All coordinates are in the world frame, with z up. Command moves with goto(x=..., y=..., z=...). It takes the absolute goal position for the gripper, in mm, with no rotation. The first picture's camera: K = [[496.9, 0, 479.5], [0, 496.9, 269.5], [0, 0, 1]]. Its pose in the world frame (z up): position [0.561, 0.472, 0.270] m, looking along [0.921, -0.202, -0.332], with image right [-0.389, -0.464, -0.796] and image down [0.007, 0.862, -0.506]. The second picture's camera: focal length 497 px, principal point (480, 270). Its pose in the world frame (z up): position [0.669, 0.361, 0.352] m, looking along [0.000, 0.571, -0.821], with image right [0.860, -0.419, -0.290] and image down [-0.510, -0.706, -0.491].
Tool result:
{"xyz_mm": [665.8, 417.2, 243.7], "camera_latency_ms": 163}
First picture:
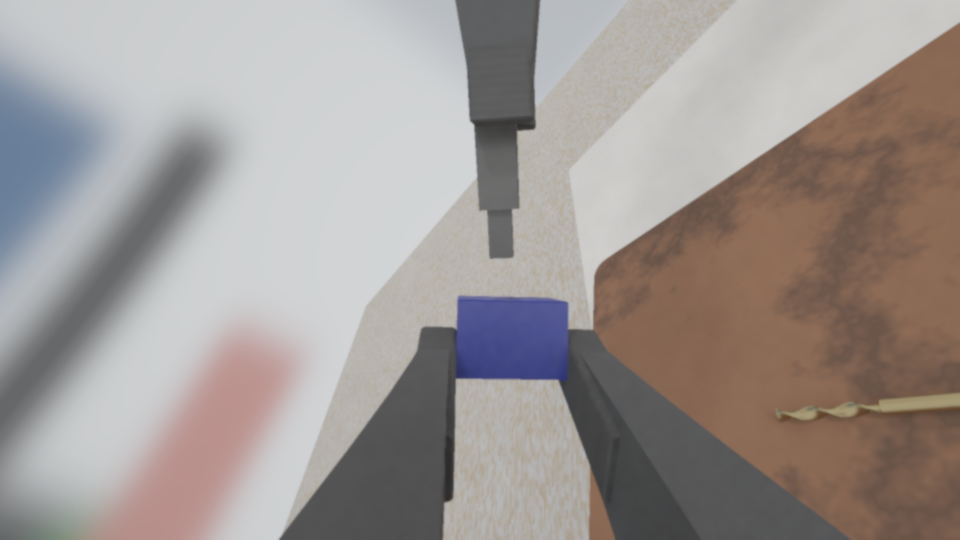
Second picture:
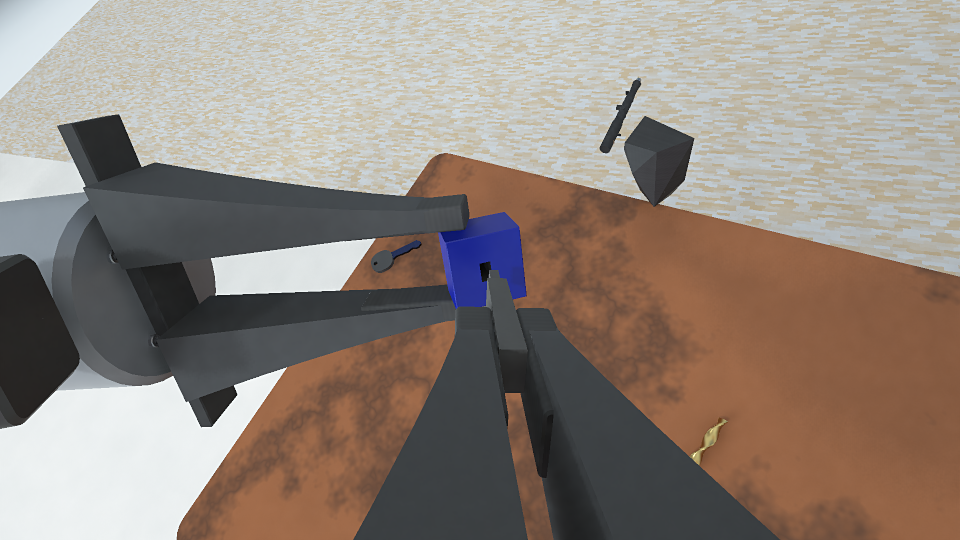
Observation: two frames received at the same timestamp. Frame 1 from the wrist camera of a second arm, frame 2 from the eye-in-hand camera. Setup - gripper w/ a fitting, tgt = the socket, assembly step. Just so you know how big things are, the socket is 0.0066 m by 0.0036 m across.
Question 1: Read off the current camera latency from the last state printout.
163 ms
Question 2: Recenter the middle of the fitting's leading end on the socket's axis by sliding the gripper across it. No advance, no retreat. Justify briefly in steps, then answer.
Now at [665.8, 417.2, 243.7]
Move by [-0.6, -0.9, -1.6]
x: 665.8 - 0.6 = 665.2
y: 417.2 - 0.9 = 416.3
z: 243.7 - 1.6 = 242.1
So: goto(x=665.2, y=416.3, z=242.1)
